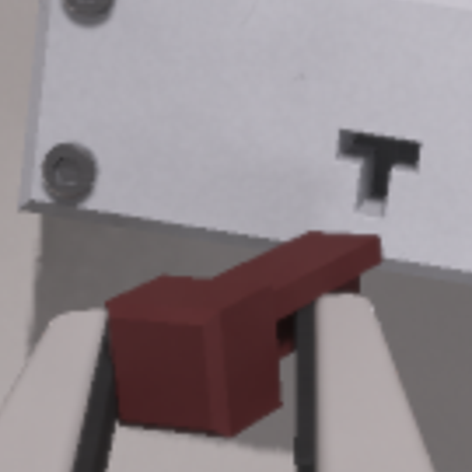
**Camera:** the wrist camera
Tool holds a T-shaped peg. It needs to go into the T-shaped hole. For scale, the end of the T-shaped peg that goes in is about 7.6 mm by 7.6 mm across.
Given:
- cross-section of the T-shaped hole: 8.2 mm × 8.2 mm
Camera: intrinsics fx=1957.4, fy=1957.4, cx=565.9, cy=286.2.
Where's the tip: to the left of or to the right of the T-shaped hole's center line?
Left
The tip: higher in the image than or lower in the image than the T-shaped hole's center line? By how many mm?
Lower, 7 mm
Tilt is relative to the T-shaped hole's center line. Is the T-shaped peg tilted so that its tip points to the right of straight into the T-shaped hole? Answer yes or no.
yes
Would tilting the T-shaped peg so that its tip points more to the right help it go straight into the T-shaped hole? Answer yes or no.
no
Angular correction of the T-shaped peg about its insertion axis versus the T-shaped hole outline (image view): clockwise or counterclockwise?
clockwise
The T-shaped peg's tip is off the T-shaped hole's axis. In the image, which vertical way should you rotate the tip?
Down
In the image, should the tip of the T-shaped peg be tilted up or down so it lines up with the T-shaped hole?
down
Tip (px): [349, 271]
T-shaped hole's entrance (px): [374, 176]
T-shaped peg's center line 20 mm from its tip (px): [237, 332]
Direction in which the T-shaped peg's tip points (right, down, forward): [0.38, -0.26, 0.89]
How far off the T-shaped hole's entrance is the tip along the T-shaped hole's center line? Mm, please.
Unclear from nearly end-on: roughly 9 to 29 mm. A side view would settle it.
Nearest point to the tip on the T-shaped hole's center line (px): [357, 196]
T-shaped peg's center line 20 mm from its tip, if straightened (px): [315, 318]
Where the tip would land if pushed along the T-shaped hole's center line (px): [366, 246]
